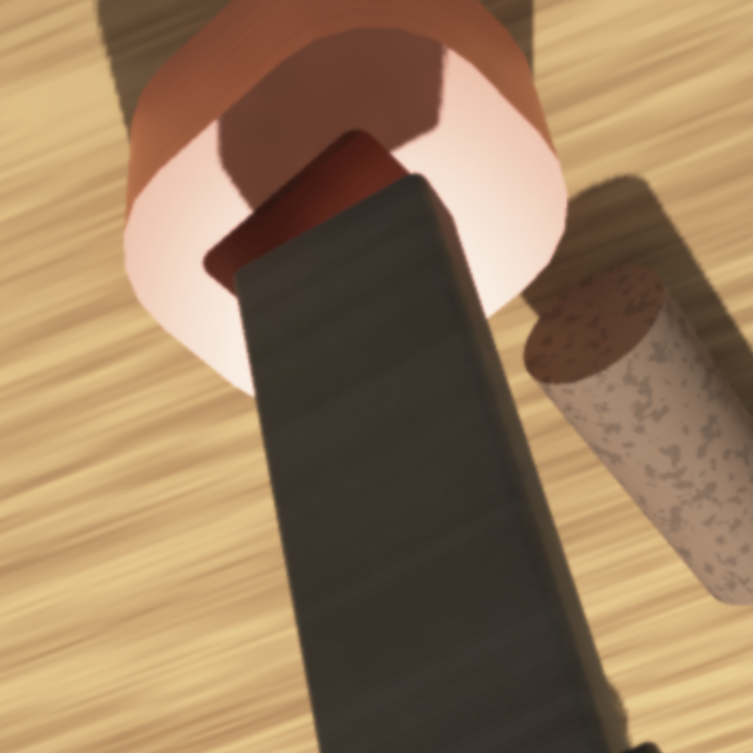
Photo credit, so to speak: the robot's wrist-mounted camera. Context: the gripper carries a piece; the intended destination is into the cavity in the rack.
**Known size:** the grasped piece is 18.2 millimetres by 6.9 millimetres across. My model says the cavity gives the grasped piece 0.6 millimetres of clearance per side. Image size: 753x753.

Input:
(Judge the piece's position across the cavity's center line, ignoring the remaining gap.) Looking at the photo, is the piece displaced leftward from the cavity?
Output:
No

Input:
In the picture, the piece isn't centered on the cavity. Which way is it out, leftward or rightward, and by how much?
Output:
Rightward, 2.8 mm

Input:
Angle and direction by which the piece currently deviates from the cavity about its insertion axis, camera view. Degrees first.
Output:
12.7° clockwise

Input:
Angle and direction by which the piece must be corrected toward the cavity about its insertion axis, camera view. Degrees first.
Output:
12.7° counterclockwise

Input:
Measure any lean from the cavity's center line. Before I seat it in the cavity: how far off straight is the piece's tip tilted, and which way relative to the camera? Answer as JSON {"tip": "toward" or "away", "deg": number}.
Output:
{"tip": "toward", "deg": 6.6}

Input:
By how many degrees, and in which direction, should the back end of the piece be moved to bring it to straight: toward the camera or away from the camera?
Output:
6.6°, toward the camera

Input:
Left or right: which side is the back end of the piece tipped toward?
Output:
Right

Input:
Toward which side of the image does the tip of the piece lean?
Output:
Left

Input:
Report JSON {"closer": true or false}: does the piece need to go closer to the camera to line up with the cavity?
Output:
{"closer": false}

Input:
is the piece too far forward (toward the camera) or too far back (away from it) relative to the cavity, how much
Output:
too far forward, 2.0 mm

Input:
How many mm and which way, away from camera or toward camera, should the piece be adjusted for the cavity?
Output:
2.0 mm away from the camera.
